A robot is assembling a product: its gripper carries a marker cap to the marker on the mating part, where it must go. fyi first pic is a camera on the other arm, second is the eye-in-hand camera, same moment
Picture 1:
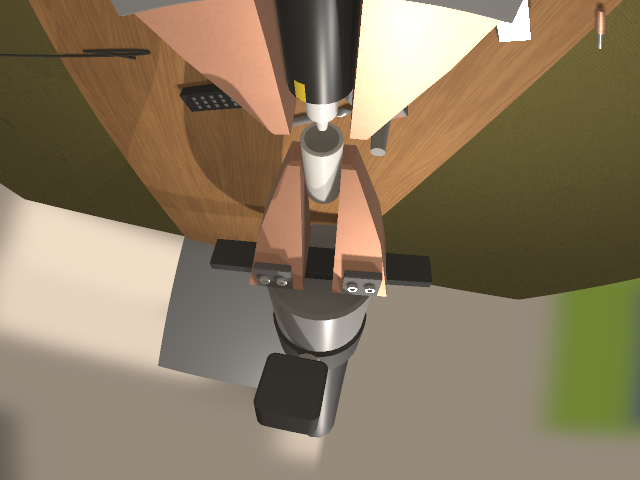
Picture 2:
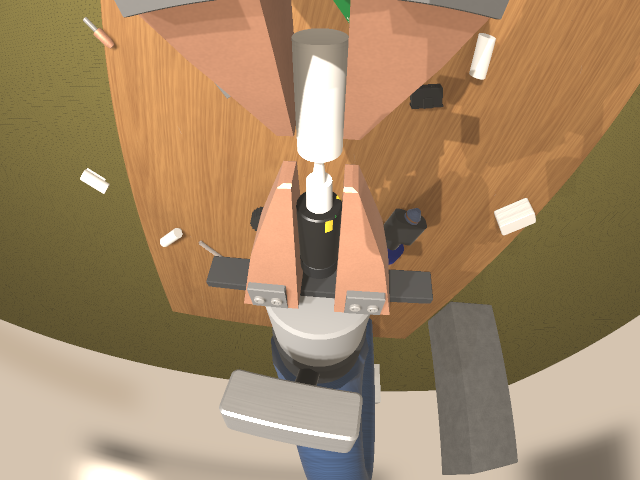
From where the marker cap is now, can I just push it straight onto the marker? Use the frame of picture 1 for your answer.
Yes. It's lined up and straight, so slide it straight on.
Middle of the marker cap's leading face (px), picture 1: (321, 138)
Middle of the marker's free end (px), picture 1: (322, 127)
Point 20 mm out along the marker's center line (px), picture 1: (323, 160)
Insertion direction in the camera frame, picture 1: [-0.02, -0.30, -0.95]
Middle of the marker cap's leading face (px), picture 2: (319, 148)
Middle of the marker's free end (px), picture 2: (319, 162)
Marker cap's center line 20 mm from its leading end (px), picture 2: (320, 92)
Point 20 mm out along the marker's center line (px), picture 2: (319, 109)
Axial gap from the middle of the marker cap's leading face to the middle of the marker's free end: 6 mm
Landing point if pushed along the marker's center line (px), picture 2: (319, 162)
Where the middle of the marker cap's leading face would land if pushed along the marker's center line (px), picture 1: (321, 127)
